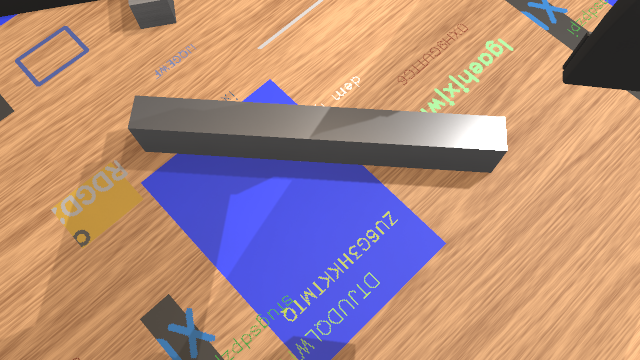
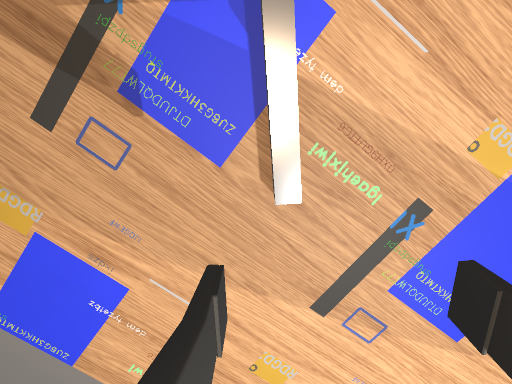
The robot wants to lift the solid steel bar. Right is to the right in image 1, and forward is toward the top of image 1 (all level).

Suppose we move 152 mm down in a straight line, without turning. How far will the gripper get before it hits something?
About 140 mm
